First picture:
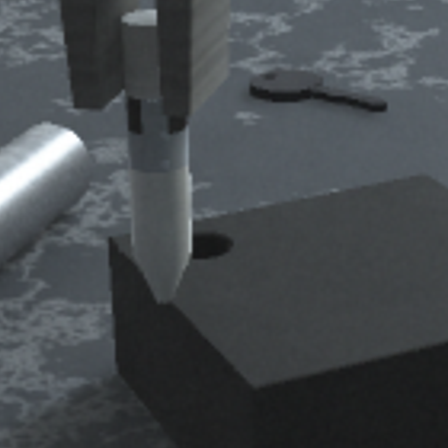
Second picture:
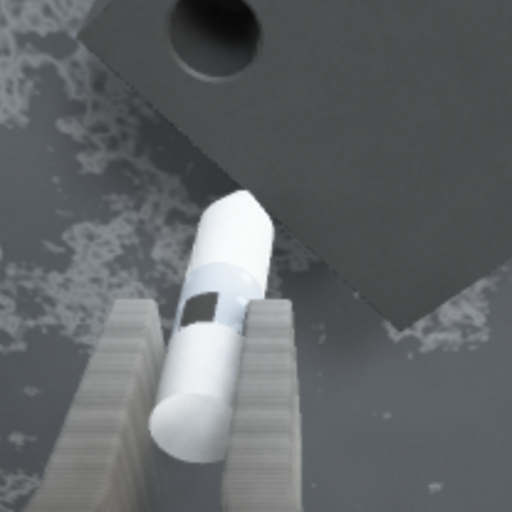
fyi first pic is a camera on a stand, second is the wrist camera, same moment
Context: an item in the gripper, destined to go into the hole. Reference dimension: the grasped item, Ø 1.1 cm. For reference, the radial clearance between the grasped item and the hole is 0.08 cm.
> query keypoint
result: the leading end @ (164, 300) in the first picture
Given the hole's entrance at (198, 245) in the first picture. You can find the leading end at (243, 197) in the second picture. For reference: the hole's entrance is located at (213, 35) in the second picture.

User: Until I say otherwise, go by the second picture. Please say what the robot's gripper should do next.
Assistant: Tilt the item's rear end 2° away from the camera, pivoting on its leading end. Move the item 9.2 mm left and 24.2 mm toward the camera. Then guide it straight in.
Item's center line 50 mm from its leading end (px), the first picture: (153, 39)
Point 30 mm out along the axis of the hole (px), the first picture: (192, 103)
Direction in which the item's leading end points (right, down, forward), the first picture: [0.04, 0.95, 0.30]
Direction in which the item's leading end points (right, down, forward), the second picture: [0.00, -0.66, 0.75]
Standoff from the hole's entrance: 0.2 mm
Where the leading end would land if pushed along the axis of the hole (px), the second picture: (243, 197)
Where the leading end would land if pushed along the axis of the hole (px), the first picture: (164, 301)
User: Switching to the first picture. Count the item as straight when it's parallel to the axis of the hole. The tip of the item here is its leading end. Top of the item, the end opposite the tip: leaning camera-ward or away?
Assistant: Away
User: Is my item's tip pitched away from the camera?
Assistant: No.
